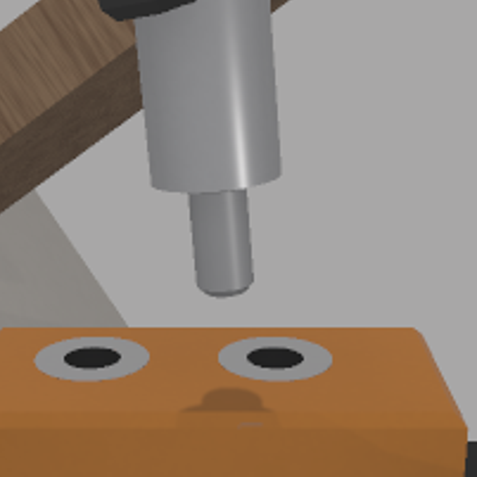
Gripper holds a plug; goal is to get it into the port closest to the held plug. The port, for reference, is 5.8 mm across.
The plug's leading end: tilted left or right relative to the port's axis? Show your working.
Leading end at [225, 291]
20 mm back along its center line: [207, 80]
If it were straight, that would be at [227, 80]
The difference has a component of 19.5 px left
At about 11.11 px/mm, that's 19.5 / 11.11 = 1.8 mm
Its rear end leans asin(1.8 / 20) = 5° that way, so its leading end points right
So: Right

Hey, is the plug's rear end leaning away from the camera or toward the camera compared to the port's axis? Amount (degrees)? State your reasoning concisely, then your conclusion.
If it were straight, the plug would be seen about 71° from end-on
It's seen about 73° from end-on
Its rear end leans 73 - 71 = 2° away from the camera, so its leading end points toward the camera
So: 2° away

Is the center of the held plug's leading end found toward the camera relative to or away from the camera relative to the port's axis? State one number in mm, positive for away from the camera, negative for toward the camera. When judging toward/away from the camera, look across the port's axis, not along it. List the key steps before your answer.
Leading end at [225, 291], port at [275, 358]
Gap along the axis ≈ 8.5 mm
Pushed straight in, it lands at [225, 372]
Its miss has a component of 15.3 px toward the camera
Scale that way ≈ 3.91 px/mm
Offset = 15.3 / 3.91 = 3.9 mm
So: -3.9
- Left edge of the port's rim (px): [246, 357]
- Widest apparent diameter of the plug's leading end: 40 px
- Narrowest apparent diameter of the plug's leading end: 12 px
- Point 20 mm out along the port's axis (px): [279, 164]
